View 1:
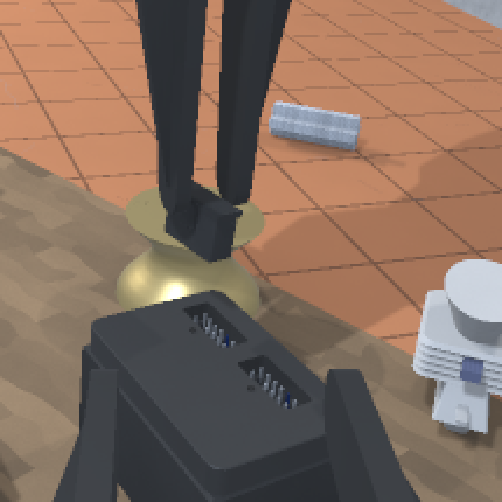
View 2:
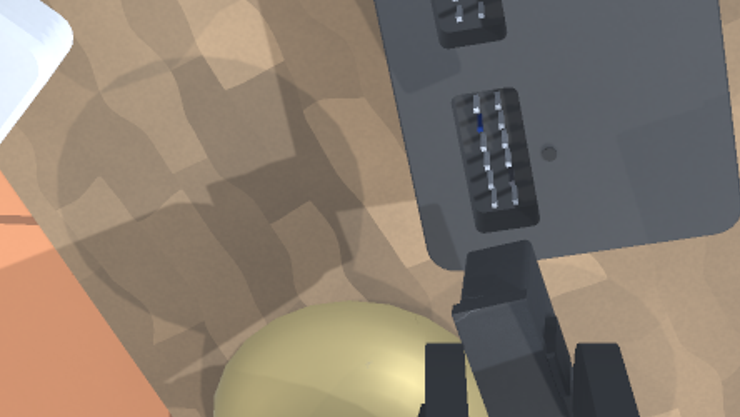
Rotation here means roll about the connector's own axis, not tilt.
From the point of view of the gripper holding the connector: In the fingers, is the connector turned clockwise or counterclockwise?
counterclockwise
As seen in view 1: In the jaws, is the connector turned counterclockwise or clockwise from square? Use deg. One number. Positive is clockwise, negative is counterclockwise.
-18
